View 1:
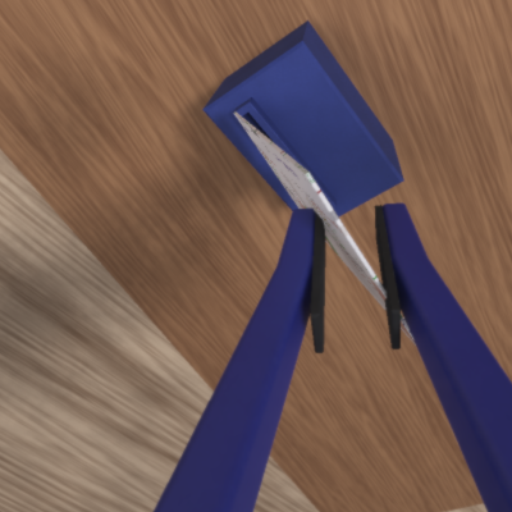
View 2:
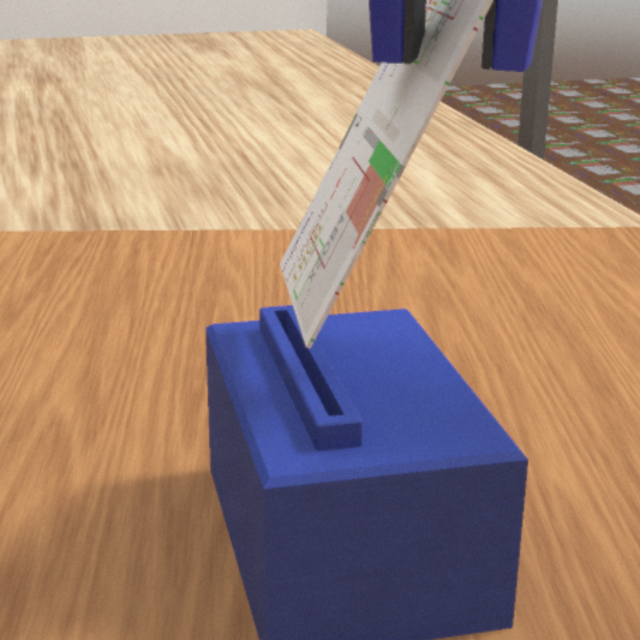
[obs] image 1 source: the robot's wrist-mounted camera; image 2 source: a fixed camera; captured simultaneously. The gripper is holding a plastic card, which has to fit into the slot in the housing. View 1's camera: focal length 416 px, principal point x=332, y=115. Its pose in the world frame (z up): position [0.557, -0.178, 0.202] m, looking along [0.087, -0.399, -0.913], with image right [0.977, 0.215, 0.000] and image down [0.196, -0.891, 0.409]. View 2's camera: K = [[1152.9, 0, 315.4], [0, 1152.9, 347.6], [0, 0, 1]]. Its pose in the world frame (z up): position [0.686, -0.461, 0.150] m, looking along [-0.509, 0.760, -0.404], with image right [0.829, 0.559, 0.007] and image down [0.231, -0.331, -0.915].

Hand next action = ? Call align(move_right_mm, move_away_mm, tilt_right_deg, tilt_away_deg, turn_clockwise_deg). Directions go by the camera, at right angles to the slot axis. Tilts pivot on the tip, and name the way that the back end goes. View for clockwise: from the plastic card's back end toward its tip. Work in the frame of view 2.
align(2.7, -6.0, -26, -5, -6)
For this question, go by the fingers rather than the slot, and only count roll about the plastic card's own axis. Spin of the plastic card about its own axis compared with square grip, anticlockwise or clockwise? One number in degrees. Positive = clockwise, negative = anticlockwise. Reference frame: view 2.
-27
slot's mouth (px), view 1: x=287, y=163
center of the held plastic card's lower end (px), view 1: x=272, y=167
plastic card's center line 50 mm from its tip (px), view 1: x=314, y=211
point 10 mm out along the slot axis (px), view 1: x=284, y=176
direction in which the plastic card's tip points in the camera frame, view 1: [-0.38, -0.14, 0.91]
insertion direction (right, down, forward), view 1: [0.00, -0.41, 0.91]
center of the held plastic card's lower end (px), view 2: x=293, y=303
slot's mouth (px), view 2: x=305, y=357
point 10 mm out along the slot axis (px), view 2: x=305, y=314
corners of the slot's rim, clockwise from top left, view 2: x=273, y=310, x=287, y=309, x=344, y=414, x=328, y=416
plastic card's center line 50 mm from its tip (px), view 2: x=400, y=94
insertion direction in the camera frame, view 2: [-0.01, 0.91, 0.40]
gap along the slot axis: 10.3 mm
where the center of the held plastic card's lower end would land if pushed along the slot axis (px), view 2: x=293, y=346
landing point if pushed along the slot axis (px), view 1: x=275, y=154
